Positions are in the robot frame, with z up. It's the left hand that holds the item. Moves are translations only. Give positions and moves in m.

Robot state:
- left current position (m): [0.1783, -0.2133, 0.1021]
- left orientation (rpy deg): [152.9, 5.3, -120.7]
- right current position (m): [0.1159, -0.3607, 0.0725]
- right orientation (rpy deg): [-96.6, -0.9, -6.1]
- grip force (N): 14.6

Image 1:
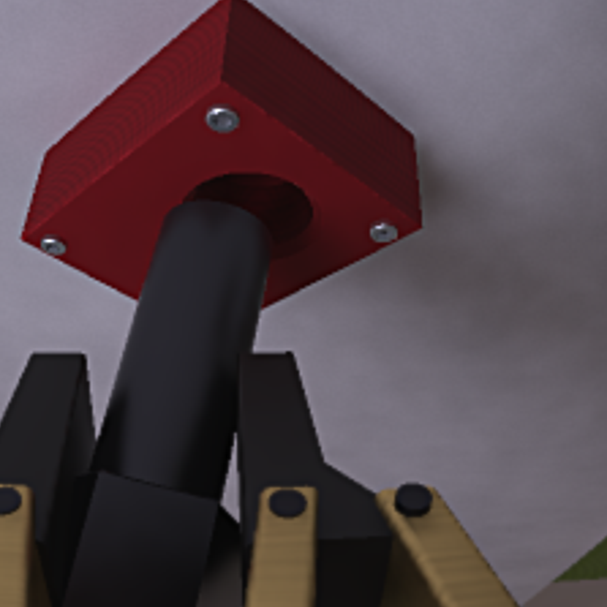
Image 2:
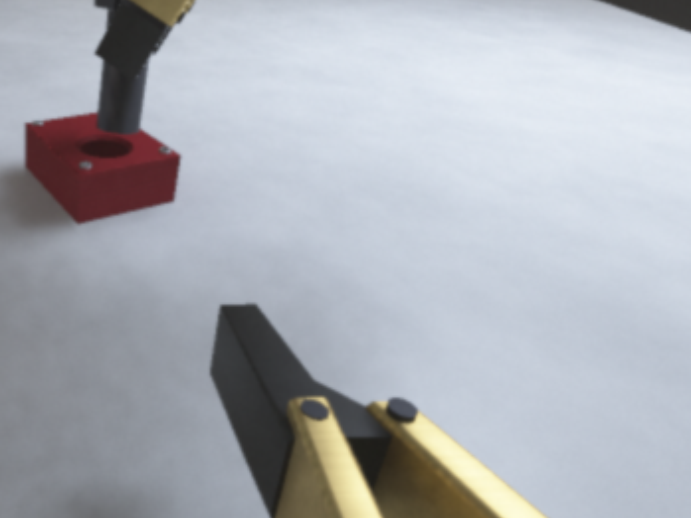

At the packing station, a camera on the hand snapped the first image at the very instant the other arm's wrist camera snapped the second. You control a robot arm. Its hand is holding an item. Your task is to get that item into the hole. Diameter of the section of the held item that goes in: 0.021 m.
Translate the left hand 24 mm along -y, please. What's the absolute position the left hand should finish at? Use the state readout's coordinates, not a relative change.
[0.1783, -0.2373, 0.1021]
